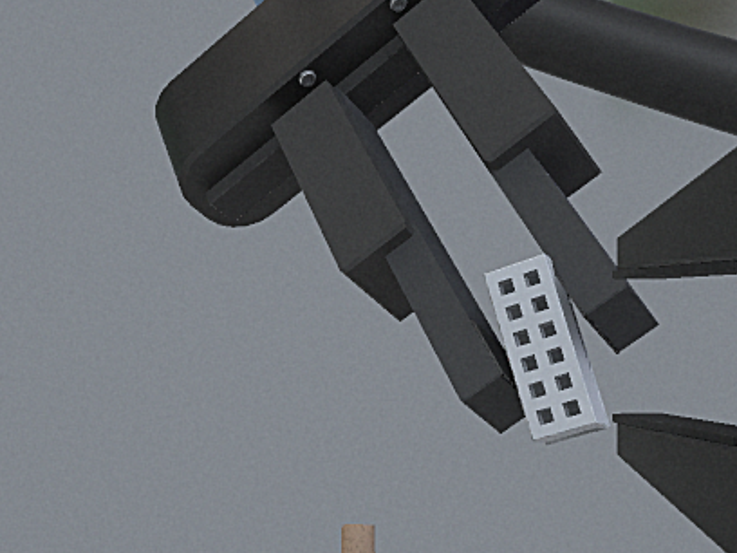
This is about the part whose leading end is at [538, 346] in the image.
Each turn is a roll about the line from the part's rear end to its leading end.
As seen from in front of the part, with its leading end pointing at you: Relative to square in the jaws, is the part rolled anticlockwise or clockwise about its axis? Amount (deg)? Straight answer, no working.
Clockwise, 18 degrees
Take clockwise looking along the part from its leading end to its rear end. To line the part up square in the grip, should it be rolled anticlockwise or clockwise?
Anticlockwise
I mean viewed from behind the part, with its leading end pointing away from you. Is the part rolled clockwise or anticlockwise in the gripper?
Anticlockwise
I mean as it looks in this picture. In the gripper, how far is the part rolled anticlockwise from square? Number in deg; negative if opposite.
-18
